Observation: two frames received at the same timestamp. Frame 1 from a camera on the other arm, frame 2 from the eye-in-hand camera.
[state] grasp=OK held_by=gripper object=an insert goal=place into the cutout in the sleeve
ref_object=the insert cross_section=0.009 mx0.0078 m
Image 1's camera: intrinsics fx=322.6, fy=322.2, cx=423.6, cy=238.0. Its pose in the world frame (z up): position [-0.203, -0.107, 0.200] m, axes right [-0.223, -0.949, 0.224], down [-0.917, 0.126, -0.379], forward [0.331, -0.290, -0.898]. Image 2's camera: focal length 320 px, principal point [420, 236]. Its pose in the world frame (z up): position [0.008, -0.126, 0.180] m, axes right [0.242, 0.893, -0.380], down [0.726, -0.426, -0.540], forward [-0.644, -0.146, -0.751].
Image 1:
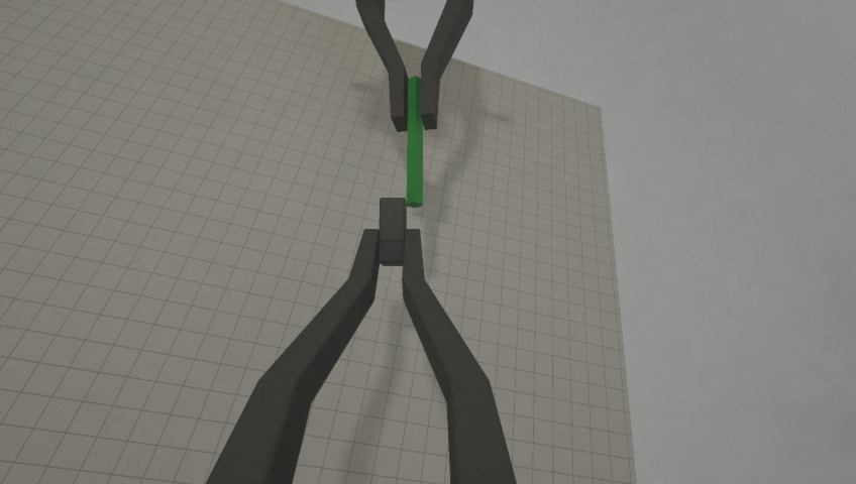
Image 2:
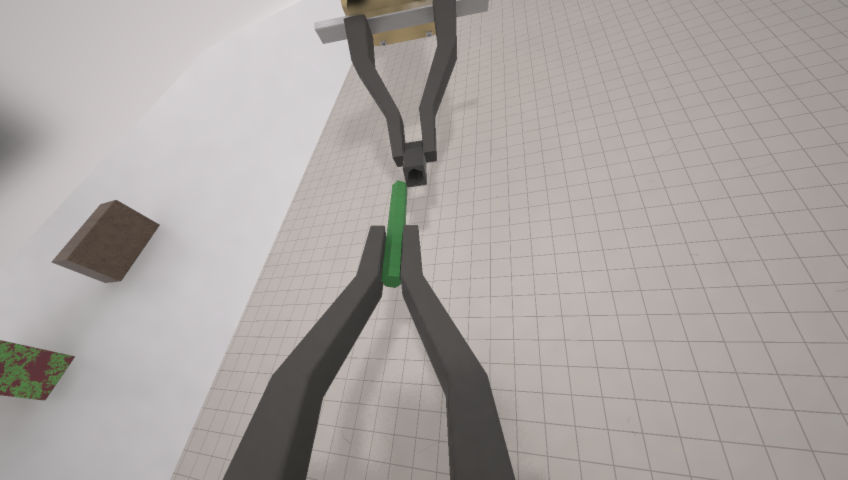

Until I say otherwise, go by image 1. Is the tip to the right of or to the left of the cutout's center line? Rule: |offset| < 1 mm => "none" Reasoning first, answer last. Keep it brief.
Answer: Tip at [414, 205], cutout at [393, 202]
Gap along the axis ≈ 0.1 mm
Pushed straight in, it lands at [414, 205]
Its miss has a component of 20.7 px to the right
Scale that way ≈ 2.07 px/mm
Offset = 20.7 / 2.07 = 10.0 mm
Answer: right

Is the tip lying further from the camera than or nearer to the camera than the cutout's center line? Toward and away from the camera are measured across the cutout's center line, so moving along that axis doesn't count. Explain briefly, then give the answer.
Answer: Image 1: tip at [414, 205], cutout at [393, 202]
Image 2: tip at [400, 186], cutout at [415, 176]
Let g be the gap along the axis, d the offset away from image 1's camera, and s the offset to the right in image 1
s ≈ 10.0 mm
In image 1 it looks -1.2 mm out along the axis: 0.95 g - 0.31 d + 0.01 s = -1.2
In image 2 it looks 5.9 mm out along the axis: 0.53 g + 0.82 d + 0.22 s = 5.9
Solving: g = 0.1 mm, d = 4.5 mm
Answer: further

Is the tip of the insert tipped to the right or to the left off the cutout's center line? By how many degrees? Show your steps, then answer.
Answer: Tip at [414, 205]
50 mm back along its center line: [415, 114]
If it were straight, that would be at [415, 114]
The difference has a component of 0.0 px to the left
At about 1.91 px/mm, that's 0.0 / 1.91 = 0.0 mm
Its rear end leans asin(0.0 / 50) = 0° that way
Answer: 0 deg
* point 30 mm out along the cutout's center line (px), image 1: [395, 144]
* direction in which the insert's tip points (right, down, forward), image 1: [0.00, 0.98, -0.21]
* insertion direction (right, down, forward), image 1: [0.00, 0.98, -0.21]
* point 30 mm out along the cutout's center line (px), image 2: [414, 209]
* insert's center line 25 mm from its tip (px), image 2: [397, 213]
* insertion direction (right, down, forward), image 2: [0.00, -0.68, 0.73]
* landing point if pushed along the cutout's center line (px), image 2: [400, 186]

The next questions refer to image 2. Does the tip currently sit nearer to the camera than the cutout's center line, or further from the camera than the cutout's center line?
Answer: further

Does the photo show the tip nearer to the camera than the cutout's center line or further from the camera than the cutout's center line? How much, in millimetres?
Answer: 7.3 mm further
